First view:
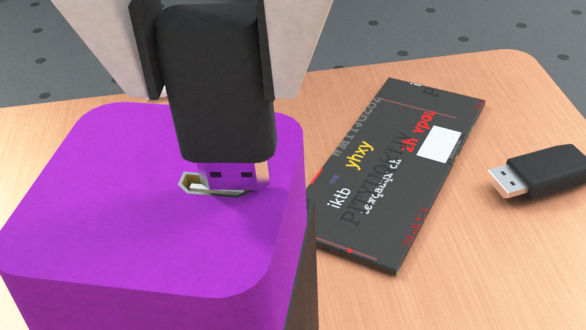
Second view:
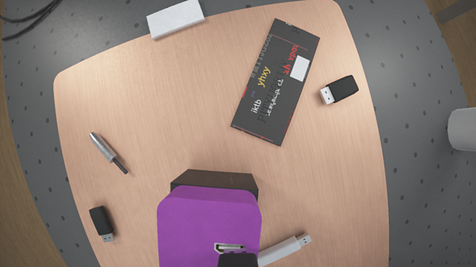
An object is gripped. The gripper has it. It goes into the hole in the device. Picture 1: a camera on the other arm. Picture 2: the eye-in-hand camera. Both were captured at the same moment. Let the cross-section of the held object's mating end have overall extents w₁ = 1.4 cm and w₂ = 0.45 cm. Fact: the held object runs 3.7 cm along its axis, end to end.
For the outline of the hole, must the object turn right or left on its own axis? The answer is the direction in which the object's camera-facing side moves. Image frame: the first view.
left

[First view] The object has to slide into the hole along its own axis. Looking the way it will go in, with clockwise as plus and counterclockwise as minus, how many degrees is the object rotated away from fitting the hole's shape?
-5.0°

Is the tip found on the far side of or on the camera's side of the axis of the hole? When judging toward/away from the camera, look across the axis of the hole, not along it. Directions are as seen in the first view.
camera's side

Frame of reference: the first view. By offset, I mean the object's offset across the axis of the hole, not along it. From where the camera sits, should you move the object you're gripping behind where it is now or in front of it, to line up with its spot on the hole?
Behind

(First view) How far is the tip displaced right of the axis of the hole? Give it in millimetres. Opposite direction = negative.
3.9

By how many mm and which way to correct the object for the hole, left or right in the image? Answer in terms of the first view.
3.9 mm left

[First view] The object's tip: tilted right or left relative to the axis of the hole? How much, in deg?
right, 1.2°

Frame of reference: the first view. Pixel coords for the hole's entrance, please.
(216, 185)

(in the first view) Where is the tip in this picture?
(235, 183)

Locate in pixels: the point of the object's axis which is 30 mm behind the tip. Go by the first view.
(213, 52)

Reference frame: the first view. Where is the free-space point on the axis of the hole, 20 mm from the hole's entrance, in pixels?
(202, 104)

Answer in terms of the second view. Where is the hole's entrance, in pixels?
(229, 249)

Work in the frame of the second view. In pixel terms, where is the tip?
(238, 251)

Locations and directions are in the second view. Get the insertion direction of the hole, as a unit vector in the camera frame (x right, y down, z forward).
[-0.02, 0.00, 1.00]

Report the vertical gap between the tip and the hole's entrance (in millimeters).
1.5 mm

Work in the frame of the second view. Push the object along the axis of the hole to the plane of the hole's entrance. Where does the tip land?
(238, 250)

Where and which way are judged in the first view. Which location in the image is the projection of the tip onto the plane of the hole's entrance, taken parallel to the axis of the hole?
(236, 188)

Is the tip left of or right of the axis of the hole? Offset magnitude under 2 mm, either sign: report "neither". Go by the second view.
right

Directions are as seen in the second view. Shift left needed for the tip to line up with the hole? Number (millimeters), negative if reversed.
4.4
